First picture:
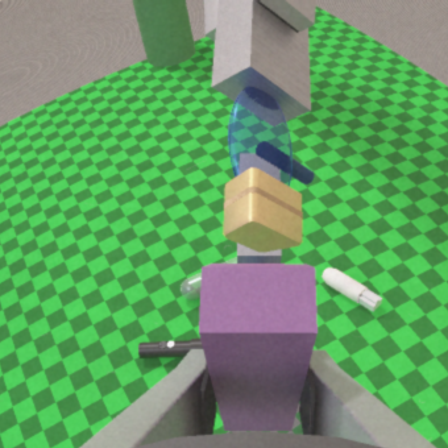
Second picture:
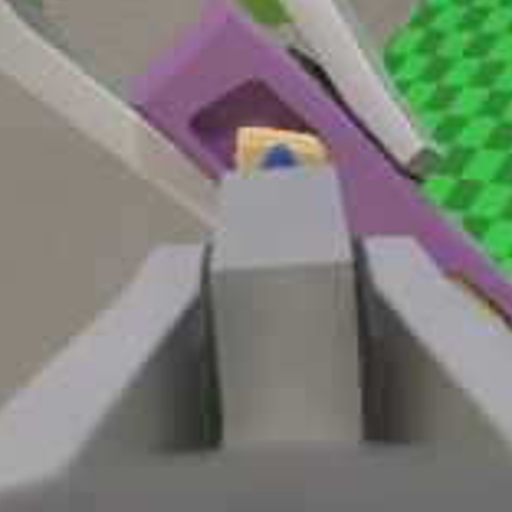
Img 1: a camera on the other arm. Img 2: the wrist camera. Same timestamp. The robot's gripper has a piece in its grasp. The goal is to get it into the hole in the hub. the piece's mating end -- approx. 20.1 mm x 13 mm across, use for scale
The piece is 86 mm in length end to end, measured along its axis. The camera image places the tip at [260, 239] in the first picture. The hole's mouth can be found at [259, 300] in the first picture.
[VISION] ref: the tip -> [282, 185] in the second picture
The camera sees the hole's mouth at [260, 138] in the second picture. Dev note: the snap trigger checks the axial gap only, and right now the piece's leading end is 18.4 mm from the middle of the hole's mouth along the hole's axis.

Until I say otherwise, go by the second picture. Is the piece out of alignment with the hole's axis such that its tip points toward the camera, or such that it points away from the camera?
away
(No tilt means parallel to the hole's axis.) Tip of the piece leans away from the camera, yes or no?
Yes
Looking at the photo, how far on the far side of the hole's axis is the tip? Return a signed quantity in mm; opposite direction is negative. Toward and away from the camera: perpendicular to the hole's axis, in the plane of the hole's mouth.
3
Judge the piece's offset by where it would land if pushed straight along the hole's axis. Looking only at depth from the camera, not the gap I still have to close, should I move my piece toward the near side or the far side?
Toward the near side.
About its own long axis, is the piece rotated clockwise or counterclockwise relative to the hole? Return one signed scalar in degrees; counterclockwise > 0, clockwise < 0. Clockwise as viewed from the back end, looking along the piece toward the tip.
-41
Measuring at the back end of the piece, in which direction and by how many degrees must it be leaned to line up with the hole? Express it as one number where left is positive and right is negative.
-4°
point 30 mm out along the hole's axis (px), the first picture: [259, 195]
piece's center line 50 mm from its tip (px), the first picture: [262, 83]
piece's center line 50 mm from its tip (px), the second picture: [286, 283]
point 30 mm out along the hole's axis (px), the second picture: [278, 197]
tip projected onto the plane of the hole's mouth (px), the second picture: [271, 150]
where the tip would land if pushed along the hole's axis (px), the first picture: [260, 305]
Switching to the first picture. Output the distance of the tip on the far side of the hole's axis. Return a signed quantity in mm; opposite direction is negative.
3
